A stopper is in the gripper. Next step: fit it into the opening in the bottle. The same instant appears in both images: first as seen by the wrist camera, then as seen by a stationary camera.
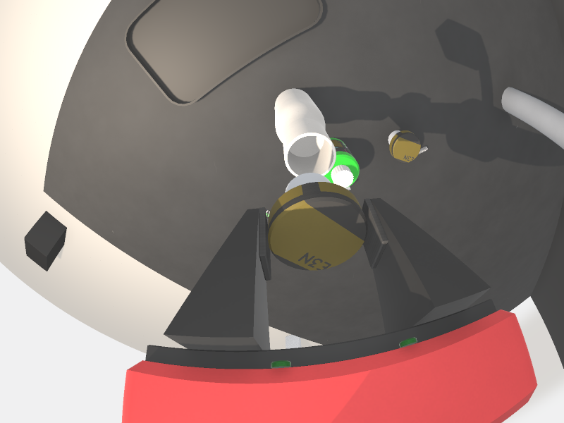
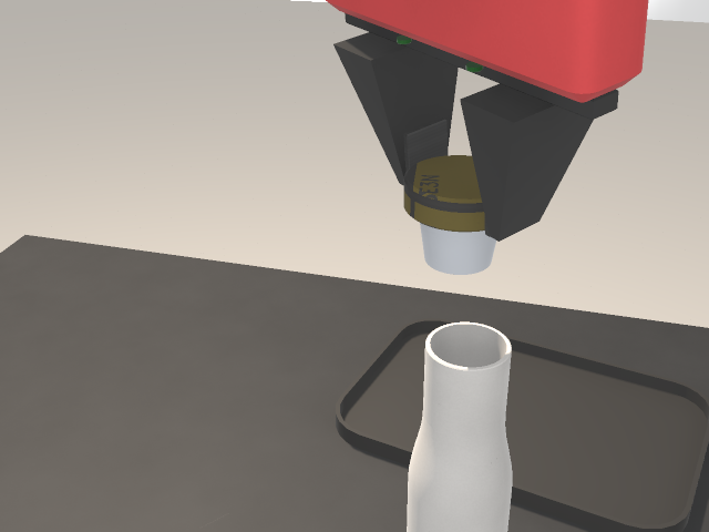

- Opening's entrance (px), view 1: (310, 157)
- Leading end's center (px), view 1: (309, 194)
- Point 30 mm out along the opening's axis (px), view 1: (318, 183)
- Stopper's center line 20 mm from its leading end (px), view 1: (315, 220)
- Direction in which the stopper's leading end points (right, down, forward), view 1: [-0.03, -0.63, 0.78]
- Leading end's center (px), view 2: (457, 258)
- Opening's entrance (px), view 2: (468, 344)
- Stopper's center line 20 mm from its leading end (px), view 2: (460, 207)
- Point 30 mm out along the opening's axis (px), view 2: (472, 275)
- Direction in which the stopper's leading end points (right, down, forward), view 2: [0.01, 0.87, 0.49]
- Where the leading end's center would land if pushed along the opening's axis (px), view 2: (453, 340)
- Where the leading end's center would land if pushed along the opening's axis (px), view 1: (302, 161)
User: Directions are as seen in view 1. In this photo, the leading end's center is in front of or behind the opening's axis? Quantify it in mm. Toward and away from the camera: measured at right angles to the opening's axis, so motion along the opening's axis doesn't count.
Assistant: 1.3 mm behind
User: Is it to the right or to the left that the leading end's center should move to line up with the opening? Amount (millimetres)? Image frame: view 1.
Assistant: 5.9 mm right
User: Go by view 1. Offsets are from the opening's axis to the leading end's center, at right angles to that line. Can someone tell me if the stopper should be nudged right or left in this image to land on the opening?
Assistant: It should be nudged right.
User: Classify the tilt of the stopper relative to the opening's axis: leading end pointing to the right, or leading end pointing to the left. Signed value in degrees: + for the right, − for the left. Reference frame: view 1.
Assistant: 0
